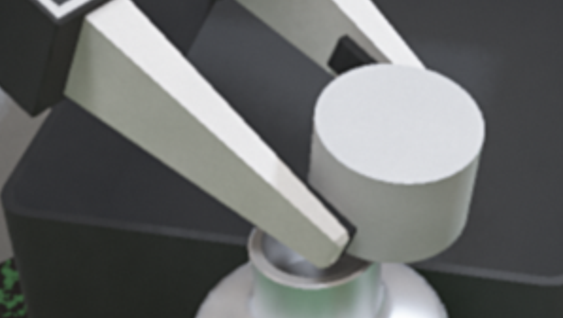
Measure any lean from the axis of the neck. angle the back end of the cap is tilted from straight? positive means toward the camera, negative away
+6.8°

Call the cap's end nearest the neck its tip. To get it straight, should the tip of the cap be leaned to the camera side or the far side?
Lean it 6.8° to the camera side.

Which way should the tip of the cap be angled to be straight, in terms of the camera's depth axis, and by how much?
Toward the camera, 6.8°

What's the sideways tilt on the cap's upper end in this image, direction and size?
Right, 6.5°

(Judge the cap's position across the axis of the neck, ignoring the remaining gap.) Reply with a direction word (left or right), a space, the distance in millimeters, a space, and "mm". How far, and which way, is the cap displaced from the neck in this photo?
right 13 mm

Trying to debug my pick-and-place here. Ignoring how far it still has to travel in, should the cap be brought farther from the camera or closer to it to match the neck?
Closer
